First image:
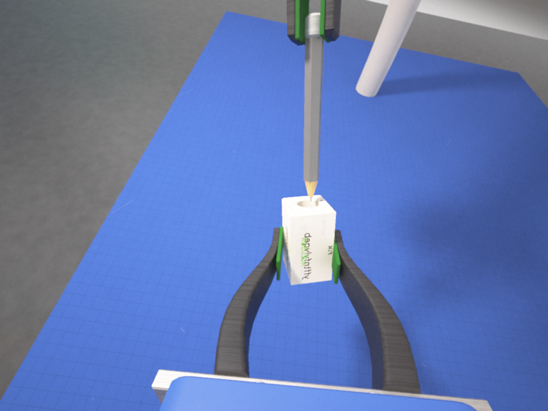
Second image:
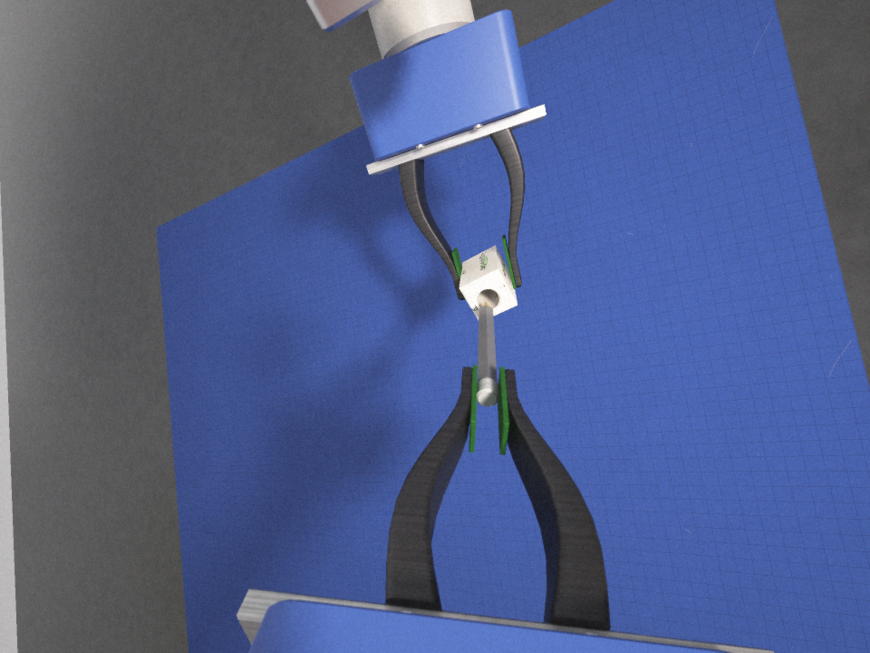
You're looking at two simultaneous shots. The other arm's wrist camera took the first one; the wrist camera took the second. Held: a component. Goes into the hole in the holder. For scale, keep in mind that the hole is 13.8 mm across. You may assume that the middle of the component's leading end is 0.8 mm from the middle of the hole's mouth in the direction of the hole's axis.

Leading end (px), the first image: (310, 201)
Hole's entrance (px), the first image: (308, 202)
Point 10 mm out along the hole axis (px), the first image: (308, 187)
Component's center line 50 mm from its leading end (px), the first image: (312, 113)
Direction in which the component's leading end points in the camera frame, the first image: [0.04, 0.92, 0.39]
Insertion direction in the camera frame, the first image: [0.04, 0.92, 0.39]
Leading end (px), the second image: (485, 302)
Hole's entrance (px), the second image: (488, 300)
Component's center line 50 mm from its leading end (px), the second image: (486, 344)
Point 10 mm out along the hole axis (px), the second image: (488, 307)
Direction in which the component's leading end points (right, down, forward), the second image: [0.11, -0.48, 0.87]
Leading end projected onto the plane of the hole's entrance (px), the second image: (485, 301)
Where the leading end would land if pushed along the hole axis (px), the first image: (310, 202)
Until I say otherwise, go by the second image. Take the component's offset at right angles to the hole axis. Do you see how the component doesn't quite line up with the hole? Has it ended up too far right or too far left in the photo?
It's ended up too far left.
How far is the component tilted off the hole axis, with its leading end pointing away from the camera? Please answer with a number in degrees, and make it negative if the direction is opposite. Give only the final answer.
0
